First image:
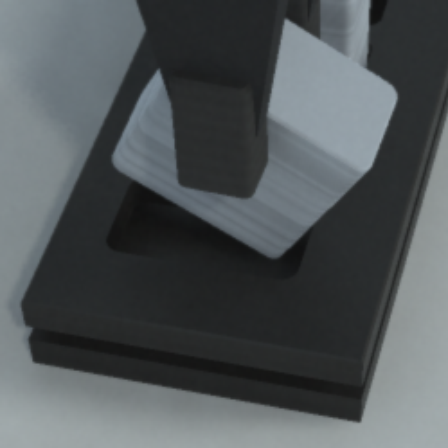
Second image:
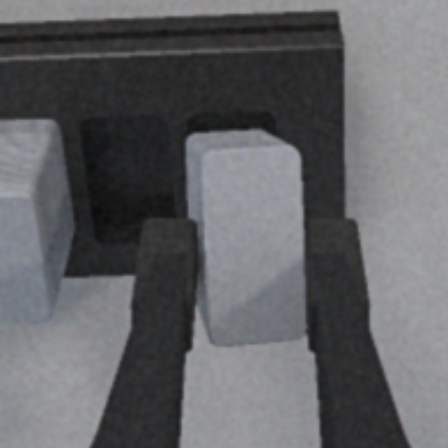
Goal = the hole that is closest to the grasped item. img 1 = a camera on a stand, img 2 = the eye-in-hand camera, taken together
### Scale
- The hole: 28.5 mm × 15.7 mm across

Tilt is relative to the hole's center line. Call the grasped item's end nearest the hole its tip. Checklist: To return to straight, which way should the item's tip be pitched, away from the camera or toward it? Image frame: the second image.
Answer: The tip should be pitched 30° toward the camera.
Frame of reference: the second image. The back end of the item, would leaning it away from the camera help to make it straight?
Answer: Yes
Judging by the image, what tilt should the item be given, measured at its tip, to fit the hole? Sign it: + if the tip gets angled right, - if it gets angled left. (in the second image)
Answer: 8°
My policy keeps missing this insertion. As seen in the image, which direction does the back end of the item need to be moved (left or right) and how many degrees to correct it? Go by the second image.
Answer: Left, 8 degrees
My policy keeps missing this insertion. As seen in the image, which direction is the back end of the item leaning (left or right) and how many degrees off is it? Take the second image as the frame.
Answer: Right, 8 degrees
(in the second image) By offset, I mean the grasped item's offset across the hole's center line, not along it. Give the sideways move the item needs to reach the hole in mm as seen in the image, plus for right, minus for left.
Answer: +0.6 mm
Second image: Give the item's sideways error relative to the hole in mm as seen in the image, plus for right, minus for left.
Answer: -0.6 mm
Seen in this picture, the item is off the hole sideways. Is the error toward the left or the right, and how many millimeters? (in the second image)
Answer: Toward the left, 0.6 mm
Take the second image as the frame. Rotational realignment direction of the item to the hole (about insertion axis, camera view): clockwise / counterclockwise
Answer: counterclockwise
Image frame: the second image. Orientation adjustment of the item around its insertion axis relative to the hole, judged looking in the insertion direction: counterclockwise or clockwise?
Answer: counterclockwise
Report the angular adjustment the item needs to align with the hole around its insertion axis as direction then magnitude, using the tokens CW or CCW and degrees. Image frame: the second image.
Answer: CCW 2
